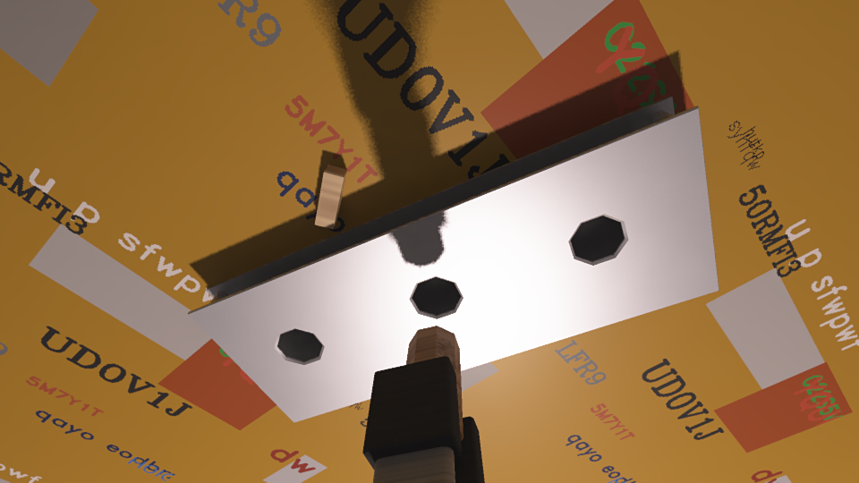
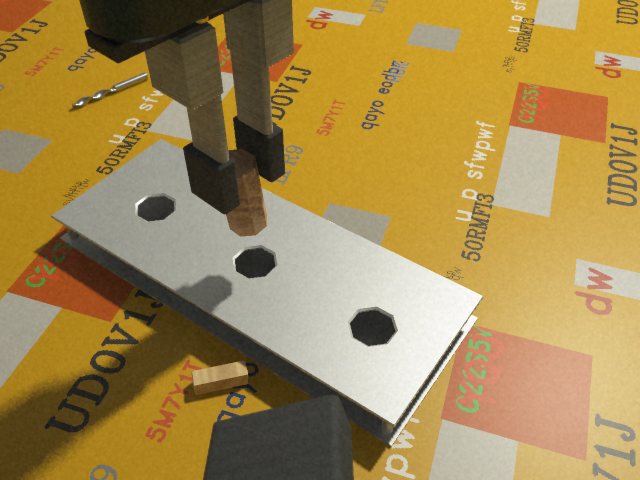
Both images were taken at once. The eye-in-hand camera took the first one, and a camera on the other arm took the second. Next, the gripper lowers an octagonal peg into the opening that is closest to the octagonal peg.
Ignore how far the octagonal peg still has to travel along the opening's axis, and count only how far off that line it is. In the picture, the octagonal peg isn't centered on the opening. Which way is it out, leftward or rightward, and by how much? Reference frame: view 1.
Leftward, 1.1 mm

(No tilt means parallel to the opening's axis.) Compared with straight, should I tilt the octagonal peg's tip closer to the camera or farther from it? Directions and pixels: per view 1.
Closer to the camera.

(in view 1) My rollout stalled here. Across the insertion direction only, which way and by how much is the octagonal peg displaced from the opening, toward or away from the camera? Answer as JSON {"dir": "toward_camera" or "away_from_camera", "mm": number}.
{"dir": "toward_camera", "mm": 1.4}
